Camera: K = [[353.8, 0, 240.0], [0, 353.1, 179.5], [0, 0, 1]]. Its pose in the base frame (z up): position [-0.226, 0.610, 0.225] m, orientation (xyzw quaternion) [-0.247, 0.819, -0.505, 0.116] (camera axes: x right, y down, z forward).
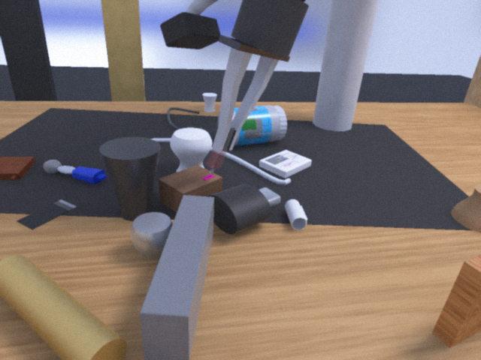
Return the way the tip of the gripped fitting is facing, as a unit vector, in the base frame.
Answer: [0.22, 0.19, -0.96]
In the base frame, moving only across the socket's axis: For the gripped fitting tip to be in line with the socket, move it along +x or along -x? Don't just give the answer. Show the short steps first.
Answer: Move right ≈ -3.0 mm, along [-0.82, -0.58, 0.00]
Move farther from the camera ≈ 13.0 mm, along [0.58, -0.82, 0.00]
x: -3.0 × -0.82 + 13.0 × 0.58 = 10.0 mm
Answer: +x
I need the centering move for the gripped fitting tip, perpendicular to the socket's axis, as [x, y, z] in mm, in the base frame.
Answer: [10.0, -8.8, 0.0]
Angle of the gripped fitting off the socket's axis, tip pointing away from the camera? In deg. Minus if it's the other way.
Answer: -1
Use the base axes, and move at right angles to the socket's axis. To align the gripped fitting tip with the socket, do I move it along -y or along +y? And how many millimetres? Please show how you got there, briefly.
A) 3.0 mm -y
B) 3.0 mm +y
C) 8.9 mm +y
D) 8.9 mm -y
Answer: Move right ≈ -3.0 mm, along [-0.82, -0.58, 0.00]
Move farther from the camera ≈ 13.0 mm, along [0.58, -0.82, 0.00]
y: -3.0 × -0.58 + 13.0 × -0.82 = -8.9 mm
Answer: D
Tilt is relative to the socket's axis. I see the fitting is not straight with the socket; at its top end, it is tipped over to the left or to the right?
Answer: It is tipped to the right.
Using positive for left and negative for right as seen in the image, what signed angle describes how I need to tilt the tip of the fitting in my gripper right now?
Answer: -17°
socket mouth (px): (208, 176)
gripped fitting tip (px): (211, 173)
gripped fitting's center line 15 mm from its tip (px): (215, 161)
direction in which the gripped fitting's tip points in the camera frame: [-0.34, 0.85, 0.40]
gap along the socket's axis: 11.2 mm
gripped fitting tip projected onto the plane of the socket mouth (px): (210, 182)
